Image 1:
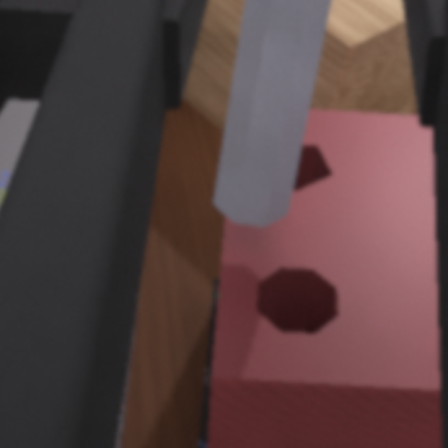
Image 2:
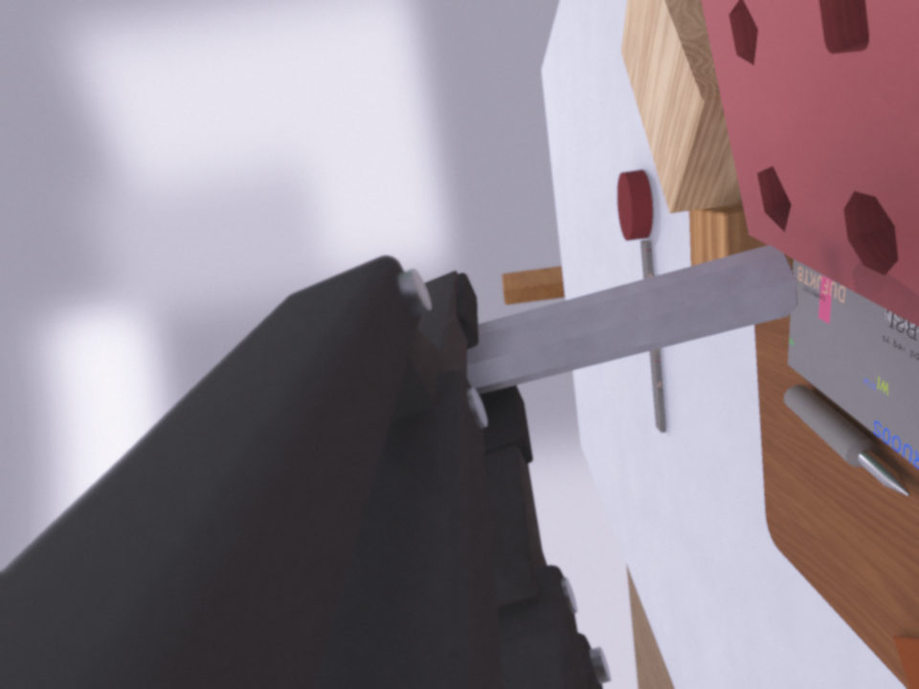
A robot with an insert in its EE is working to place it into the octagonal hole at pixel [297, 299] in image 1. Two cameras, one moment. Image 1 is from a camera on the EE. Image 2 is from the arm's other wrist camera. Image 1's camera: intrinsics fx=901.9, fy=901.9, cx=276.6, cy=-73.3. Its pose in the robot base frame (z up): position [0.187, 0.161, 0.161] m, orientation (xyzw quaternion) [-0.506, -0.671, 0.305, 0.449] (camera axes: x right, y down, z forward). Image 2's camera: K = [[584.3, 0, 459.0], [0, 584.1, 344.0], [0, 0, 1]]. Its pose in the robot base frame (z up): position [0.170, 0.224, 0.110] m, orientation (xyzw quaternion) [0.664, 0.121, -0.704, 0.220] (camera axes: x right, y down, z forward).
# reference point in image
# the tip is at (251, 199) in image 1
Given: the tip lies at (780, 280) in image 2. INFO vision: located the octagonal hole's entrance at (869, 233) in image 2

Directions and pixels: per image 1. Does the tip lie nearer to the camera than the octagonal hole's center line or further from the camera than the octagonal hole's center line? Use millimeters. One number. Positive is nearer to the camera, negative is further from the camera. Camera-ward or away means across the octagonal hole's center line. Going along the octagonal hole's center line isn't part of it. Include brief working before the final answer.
Image 1: tip at (251, 199), octagonal hole at (297, 299)
Image 2: tip at (780, 280), octagonal hole at (869, 233)
Let g be the gap along the axis, d the offset away from image 1's camera, and s the offset to the right in image 1
s ≈ -8.8 mm
In image 1 it looks 14.1 mm out along the axis: 0.68 g + 0.74 d + 0.03 s = 14.1
In image 2 it looks 14.4 mm out along the axis: 0.9 g + 0.39 d - 0.2 s = 14.4
Solving: g = 9.4 mm, d = 10.8 mm
Answer: -10.8
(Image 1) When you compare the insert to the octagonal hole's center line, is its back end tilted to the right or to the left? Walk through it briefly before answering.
Tip at (251, 199)
30 mm back along its center line: (279, 46)
If it were straight, that would be at (263, 44)
The difference has a component of 16.2 px to the right
At about 6.69 px/mm, that's 16.2 / 6.69 = 2.4 mm
Its back end leans asin(2.4 / 30) = 5° that way, so its tip points to the left
Answer: Right
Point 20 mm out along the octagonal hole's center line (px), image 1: (308, 200)
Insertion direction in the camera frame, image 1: [-0.07, 0.90, 0.43]
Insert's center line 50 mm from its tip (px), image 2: (508, 351)
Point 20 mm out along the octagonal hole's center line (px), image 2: (736, 278)
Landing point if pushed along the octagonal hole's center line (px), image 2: (835, 261)
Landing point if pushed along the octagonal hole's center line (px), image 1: (248, 242)
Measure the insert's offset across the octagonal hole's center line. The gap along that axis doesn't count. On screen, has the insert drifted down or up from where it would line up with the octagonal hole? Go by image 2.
Down
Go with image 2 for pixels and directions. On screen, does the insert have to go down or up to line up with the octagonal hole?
Up
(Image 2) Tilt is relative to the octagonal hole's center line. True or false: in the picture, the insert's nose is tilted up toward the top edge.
False
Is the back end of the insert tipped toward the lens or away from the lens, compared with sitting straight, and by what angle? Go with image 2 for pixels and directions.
Toward the lens, 2°
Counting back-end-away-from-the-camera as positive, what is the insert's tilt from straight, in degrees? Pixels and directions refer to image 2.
-2 degrees
